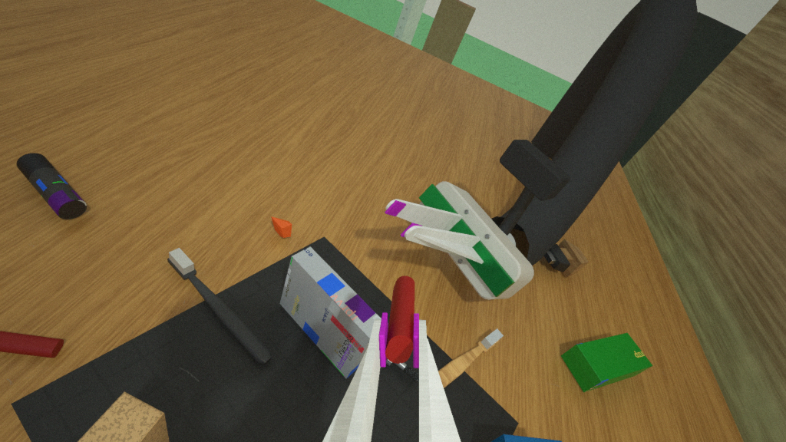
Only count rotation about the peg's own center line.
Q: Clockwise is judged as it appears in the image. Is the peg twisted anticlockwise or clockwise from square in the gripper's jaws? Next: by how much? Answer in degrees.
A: Clockwise, 20 degrees
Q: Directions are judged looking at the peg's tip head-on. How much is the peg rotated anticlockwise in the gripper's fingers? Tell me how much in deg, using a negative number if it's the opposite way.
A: 20
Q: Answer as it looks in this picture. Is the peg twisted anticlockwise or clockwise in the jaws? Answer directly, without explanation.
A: Clockwise
